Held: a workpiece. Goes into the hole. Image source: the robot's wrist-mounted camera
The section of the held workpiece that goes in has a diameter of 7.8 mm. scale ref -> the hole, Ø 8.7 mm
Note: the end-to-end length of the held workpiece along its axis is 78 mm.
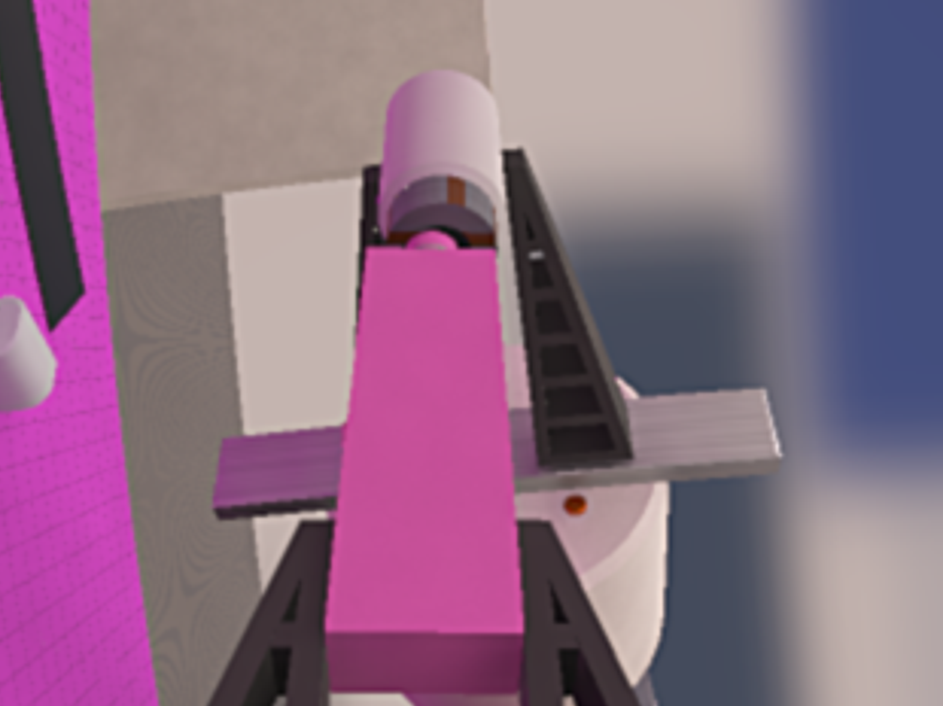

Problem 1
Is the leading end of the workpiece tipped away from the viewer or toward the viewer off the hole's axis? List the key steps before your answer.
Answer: Leading end at (431, 253)
50 mm back along its center line: (427, 470)
If it were straight, that would be at (429, 512)
The difference has a component of 39.6 px toward the viewer
At about 5.96 px/mm, that's 39.6 / 5.96 = 6.6 mm
Its tail end leans asin(6.6 / 50) = 8° that way, so its leading end points away from the viewer
Answer: away
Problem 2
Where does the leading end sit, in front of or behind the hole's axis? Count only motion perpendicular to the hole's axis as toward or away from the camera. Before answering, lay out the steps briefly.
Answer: Leading end at (431, 253), hole at (441, 249)
Gap along the axis ≈ 3.0 mm
Pushed straight in, it lands at (431, 242)
Its miss has a component of 7.0 px toward the viewer
Scale that way ≈ 5.43 px/mm
Offset = 7.0 / 5.43 = 1.3 mm
Answer: in front
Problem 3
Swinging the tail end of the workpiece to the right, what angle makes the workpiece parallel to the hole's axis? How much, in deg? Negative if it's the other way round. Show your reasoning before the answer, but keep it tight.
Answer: Leading end at (431, 253)
50 mm back along its center line: (427, 470)
If it were straight, that would be at (429, 512)
The difference has a component of 1.8 px to the left
At about 8.93 px/mm, that's 1.8 / 8.93 = 0.2 mm
Its tail end leans asin(0.2 / 50) = 0° that way
Answer: 0
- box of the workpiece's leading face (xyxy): [405, 230, 458, 276]
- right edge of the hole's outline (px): (471, 249)
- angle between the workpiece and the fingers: 0°
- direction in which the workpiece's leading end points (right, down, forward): [-0.02, -0.71, 0.71]
